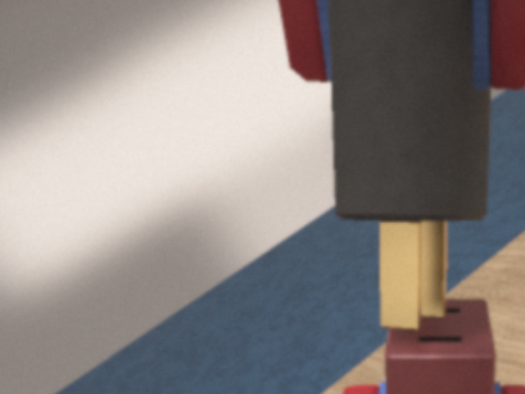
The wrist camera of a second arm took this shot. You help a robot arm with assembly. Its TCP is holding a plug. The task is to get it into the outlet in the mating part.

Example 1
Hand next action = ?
Tilt the plug's rear end 13° toward the viewer, pivoting on its tip. Twist it 18° anticlockwise, as seen from its rear end. Move the plug 4.3 mm to the right and 3.4 mm away from the viewer. Then guide it straight in.

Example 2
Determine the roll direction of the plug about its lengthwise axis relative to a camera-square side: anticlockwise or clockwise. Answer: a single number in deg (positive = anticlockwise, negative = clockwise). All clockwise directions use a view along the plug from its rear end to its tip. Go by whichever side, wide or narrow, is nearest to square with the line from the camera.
-20

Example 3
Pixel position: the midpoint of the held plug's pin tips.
x=415, y=322

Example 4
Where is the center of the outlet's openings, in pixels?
x=440, y=324

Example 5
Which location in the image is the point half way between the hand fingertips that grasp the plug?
x=412, y=82

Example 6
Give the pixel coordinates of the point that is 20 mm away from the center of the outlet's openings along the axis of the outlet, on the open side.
x=440, y=207

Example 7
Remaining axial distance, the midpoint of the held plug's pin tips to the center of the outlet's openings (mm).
1.7 mm

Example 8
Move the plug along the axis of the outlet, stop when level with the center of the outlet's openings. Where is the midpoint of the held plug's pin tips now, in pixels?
x=415, y=332
